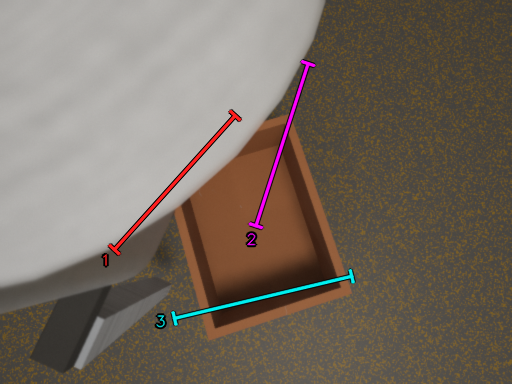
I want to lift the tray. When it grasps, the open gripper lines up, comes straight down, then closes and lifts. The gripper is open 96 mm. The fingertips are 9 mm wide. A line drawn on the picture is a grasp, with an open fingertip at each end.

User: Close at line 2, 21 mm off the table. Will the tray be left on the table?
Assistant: No
